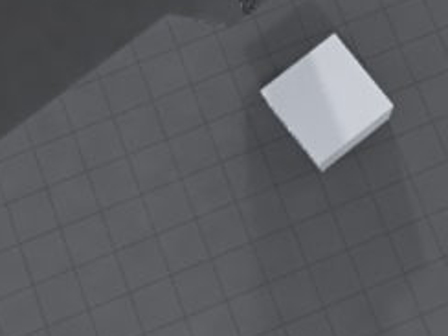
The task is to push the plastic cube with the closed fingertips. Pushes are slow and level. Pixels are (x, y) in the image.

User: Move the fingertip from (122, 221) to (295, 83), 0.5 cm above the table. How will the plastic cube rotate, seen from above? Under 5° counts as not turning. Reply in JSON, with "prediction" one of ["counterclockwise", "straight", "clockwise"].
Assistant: {"prediction": "clockwise"}

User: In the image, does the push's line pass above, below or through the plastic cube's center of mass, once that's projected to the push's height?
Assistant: Above it

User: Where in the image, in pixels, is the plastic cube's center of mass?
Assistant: (327, 105)

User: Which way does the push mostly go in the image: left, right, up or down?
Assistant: right
